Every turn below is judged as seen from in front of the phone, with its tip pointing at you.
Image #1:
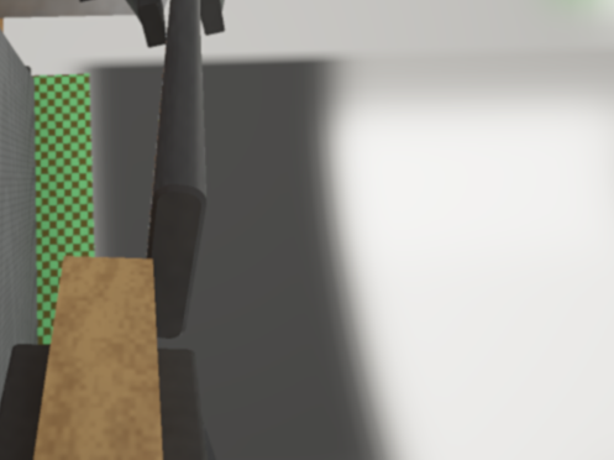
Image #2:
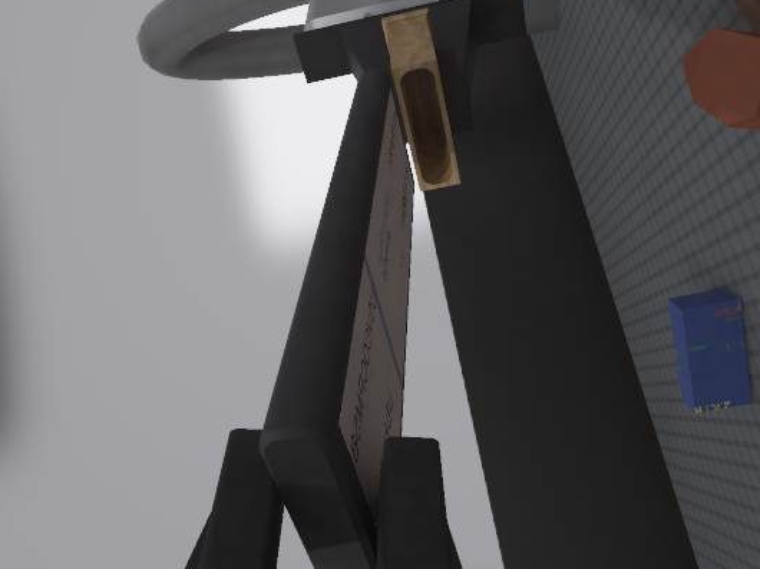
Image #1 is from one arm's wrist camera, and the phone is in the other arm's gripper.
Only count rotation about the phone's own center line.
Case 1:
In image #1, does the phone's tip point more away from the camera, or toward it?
toward

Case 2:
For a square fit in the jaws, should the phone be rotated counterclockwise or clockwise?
counterclockwise

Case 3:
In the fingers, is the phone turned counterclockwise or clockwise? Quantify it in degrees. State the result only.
17° clockwise
